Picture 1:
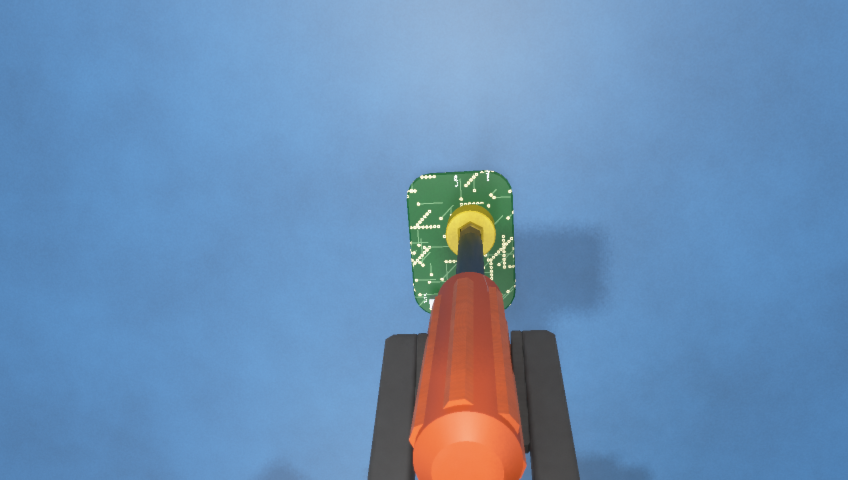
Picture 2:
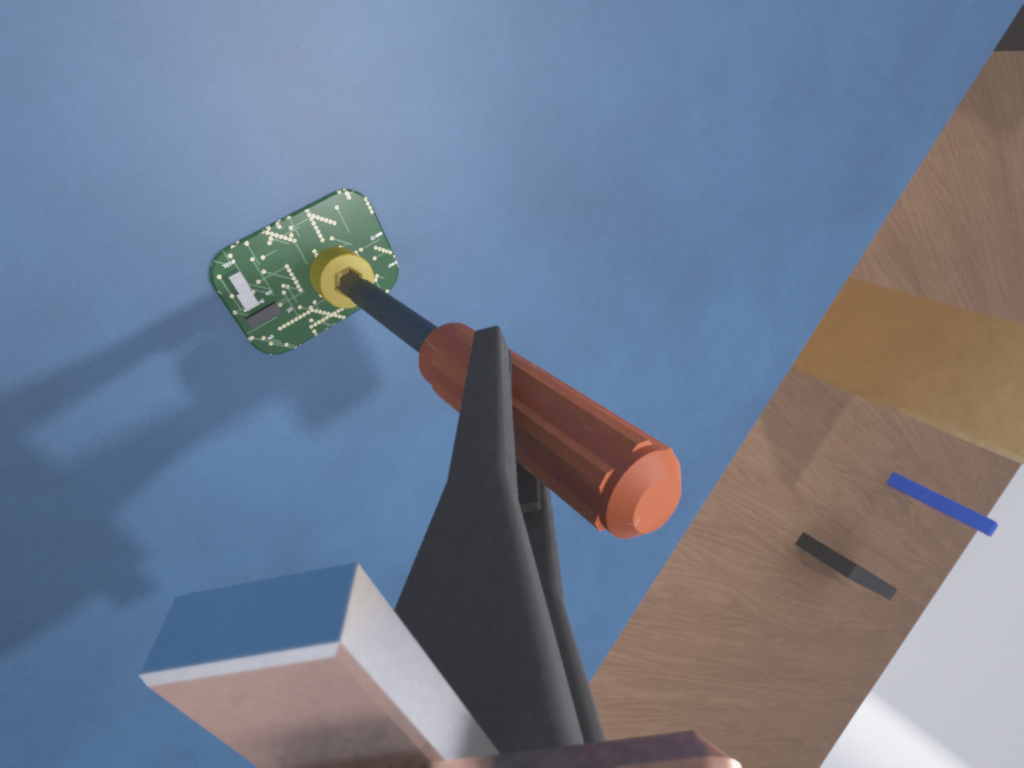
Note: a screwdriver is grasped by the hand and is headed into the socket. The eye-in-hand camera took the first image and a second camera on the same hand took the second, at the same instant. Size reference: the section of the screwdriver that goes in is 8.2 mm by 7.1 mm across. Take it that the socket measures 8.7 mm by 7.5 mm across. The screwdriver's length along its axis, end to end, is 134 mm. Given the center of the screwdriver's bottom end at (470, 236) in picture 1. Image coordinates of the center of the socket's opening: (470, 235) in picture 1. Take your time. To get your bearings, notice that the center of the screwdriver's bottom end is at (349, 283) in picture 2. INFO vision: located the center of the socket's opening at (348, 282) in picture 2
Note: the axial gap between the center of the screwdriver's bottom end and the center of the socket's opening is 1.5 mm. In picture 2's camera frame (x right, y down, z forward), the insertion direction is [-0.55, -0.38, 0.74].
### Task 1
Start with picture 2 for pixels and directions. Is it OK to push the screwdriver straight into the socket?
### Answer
Yes. It's lined up and straight, so slide it straight in.
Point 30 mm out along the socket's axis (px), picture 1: (469, 261)
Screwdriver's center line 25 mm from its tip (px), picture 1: (470, 257)
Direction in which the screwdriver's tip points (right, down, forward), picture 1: [0.07, -0.27, 0.96]
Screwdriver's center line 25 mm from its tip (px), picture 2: (381, 306)
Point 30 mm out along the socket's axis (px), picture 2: (386, 309)
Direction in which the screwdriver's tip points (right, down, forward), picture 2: [-0.56, -0.38, 0.73]
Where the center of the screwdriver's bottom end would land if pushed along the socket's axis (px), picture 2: (348, 282)
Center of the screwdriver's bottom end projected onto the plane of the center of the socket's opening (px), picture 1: (470, 235)
